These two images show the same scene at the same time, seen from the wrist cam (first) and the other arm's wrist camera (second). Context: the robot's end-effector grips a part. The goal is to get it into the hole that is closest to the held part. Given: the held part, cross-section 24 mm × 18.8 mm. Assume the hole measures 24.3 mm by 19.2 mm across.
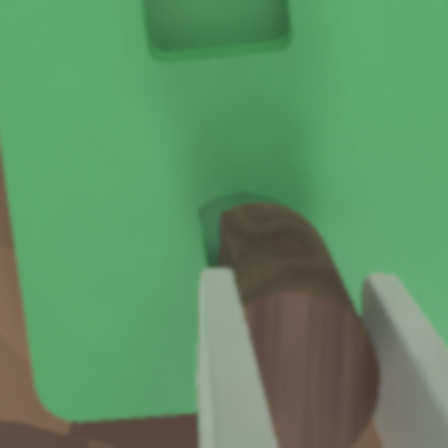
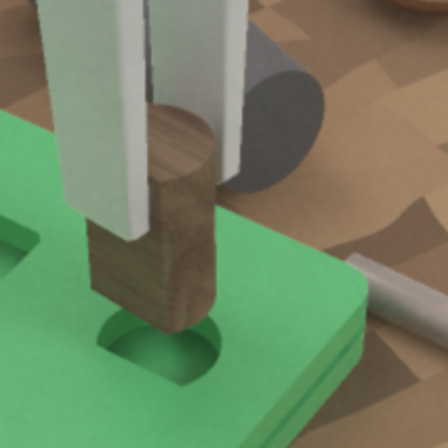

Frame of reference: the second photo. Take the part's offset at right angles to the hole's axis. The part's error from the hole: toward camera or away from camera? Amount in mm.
Away from camera, 3.0 mm.
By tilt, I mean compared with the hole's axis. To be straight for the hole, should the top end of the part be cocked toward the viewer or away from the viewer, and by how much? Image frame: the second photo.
Toward the viewer, 6°
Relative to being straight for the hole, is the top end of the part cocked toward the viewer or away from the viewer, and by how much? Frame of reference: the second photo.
Away from the viewer, 6°
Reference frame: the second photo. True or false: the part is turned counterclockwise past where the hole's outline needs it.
False
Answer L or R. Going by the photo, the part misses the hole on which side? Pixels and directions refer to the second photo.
L
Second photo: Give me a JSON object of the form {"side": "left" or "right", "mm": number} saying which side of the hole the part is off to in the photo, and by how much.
{"side": "left", "mm": 0.7}
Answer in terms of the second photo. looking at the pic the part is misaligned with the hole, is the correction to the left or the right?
to the right
